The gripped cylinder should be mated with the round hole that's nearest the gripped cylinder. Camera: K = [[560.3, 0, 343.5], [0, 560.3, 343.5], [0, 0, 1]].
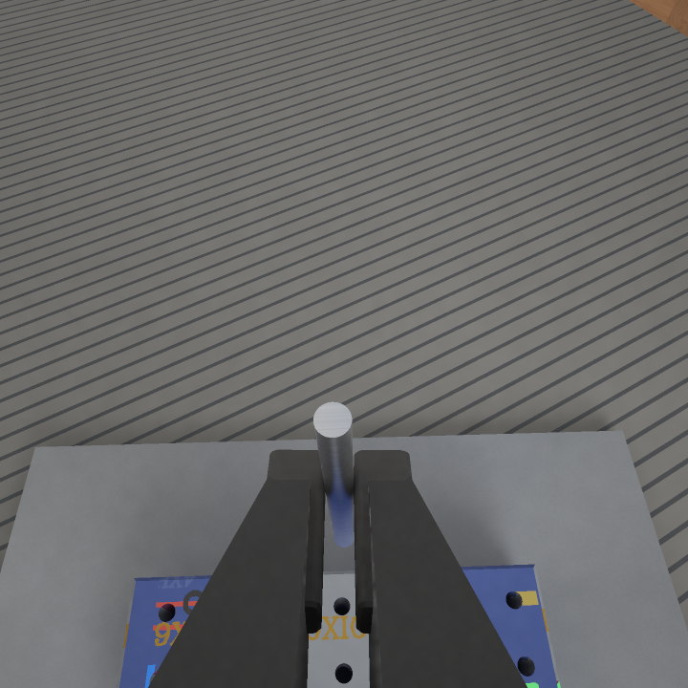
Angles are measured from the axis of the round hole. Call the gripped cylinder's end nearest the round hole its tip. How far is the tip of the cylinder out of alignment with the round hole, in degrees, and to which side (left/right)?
2 degrees, right
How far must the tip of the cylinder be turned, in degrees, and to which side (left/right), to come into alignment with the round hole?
2 degrees, left
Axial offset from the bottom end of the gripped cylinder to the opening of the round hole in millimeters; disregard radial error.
Unclear when looking along the axis: roughly 69 to 90 mm. A look from the side would help.
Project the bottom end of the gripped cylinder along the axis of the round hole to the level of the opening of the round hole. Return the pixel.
(342, 595)
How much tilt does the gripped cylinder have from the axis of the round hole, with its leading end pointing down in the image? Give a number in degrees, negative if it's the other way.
-1
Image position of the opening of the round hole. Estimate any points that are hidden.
(341, 606)
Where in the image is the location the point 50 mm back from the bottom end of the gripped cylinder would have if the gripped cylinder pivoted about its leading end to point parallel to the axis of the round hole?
(347, 437)
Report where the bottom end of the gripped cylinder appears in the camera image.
(344, 536)
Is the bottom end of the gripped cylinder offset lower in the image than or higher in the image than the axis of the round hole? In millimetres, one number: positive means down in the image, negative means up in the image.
-3
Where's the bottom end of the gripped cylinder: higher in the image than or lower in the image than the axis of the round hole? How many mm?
higher, 3 mm
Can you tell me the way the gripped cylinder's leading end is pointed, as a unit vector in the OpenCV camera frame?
[0.02, 0.52, 0.85]
